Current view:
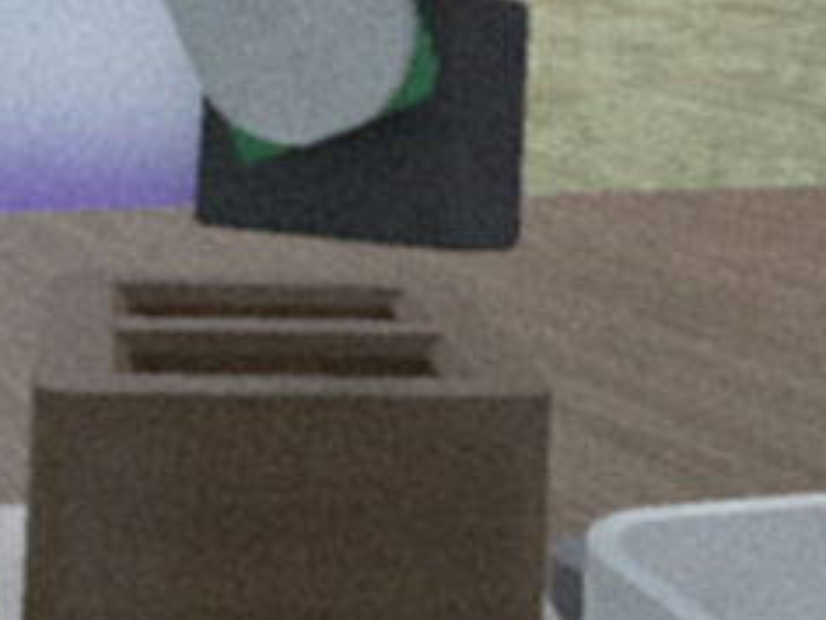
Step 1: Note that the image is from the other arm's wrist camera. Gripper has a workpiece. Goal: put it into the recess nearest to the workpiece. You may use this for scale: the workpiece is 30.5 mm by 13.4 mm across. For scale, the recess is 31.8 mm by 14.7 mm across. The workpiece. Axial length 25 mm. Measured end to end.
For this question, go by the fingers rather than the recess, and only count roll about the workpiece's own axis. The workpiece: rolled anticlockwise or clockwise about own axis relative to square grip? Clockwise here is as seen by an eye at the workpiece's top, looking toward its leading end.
Clockwise

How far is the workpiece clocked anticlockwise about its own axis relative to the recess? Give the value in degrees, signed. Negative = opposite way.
-44

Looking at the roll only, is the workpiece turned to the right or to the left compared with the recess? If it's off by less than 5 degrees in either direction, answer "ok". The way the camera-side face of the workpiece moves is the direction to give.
Left

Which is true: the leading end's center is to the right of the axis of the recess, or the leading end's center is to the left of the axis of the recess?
Right

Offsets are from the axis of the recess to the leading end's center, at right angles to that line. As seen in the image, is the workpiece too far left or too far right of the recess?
Too far right

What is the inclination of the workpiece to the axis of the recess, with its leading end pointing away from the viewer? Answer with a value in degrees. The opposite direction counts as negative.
-7

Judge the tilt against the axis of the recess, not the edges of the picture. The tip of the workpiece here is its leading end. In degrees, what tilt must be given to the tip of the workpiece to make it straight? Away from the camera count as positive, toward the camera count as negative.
+7°
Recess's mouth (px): (288, 352)
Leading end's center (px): (352, 238)
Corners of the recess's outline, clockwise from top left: (130, 333), (428, 337), (455, 373), (132, 369)
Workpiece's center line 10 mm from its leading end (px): (358, 136)
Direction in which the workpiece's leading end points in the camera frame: [-0.07, 0.99, -0.16]
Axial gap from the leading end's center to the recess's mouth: 12.8 mm
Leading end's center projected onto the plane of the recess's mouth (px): (346, 368)
